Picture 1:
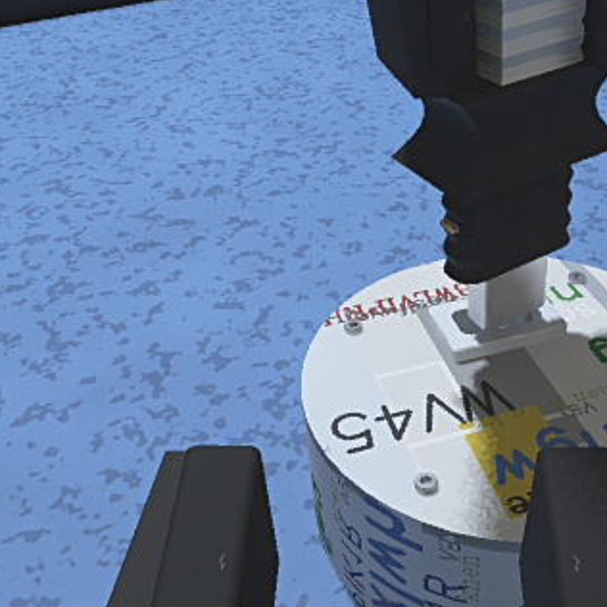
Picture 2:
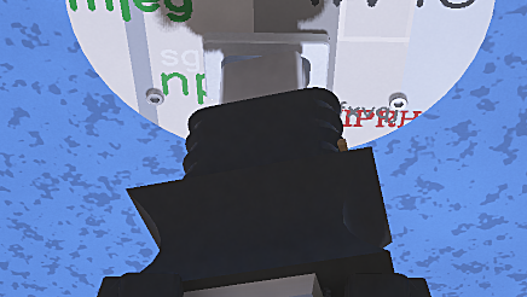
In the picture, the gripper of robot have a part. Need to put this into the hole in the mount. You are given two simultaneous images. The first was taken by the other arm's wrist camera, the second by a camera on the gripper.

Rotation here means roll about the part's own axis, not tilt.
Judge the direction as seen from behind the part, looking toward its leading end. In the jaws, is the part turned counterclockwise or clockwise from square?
Counterclockwise
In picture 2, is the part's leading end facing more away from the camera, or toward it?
Away
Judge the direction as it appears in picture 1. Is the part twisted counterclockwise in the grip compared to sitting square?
Yes
